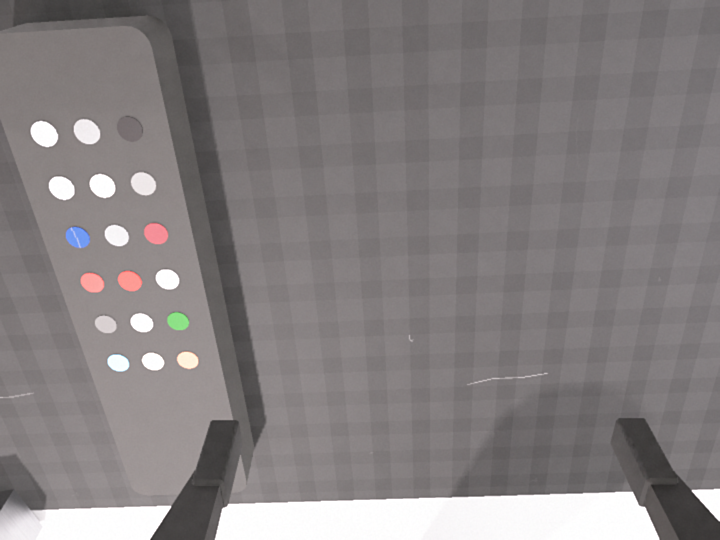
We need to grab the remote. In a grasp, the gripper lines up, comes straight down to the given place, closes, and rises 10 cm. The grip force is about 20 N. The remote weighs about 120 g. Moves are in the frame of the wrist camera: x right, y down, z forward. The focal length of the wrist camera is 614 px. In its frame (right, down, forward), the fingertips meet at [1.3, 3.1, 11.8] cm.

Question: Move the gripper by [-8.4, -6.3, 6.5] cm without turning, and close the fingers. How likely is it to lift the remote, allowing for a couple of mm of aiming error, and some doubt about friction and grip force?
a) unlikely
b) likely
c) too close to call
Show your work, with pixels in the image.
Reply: Open fingertips: [0, 164] and [237, 161]
Their height above the table: 0.9 cm
Way in: clear.
The fingers overlap it by 0.9 cm from their tips.
Width at the pads: 4.5 cm
Once gripped, the pads press on it head-on.
Weight: about 120 g
Center of mass: [148, 297], 4.7 cm horizontally from the middle of where it's gripped
The pads can hold that.
Answer: b

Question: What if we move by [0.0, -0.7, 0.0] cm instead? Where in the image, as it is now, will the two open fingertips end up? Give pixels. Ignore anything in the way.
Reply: [241, 395] and [612, 393]

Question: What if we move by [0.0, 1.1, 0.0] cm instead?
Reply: [241, 489] and [612, 488]
